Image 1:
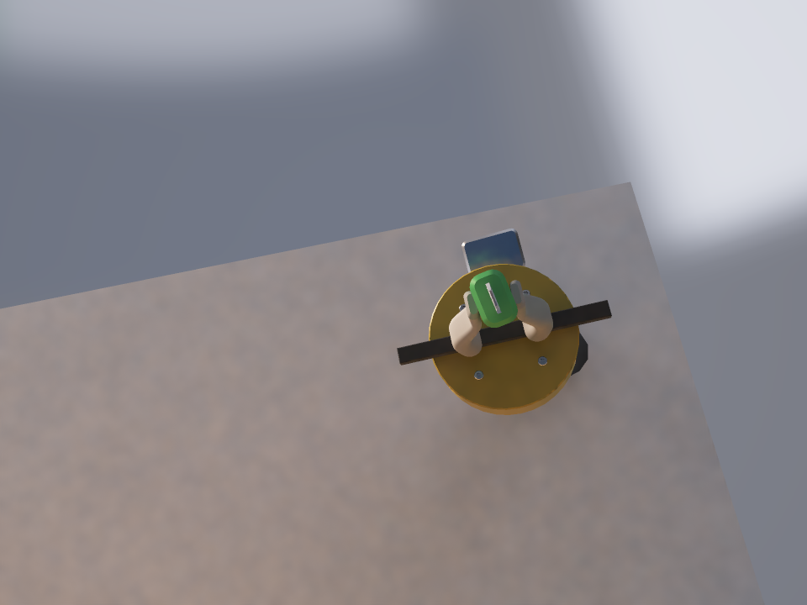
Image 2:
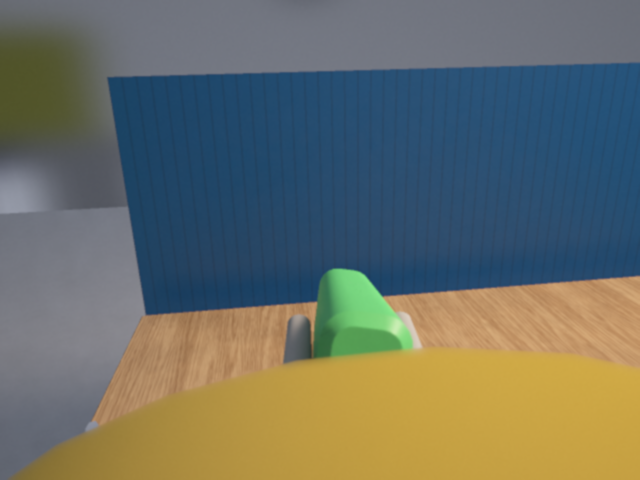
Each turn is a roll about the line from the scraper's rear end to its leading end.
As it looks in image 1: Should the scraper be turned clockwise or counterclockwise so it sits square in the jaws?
Clockwise
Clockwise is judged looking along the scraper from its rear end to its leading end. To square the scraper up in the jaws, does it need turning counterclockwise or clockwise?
Counterclockwise
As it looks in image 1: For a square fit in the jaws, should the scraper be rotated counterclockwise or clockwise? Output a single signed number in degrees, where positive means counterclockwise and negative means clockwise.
-9.0
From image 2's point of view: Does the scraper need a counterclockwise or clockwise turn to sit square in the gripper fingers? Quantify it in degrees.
Counterclockwise, 9.0°
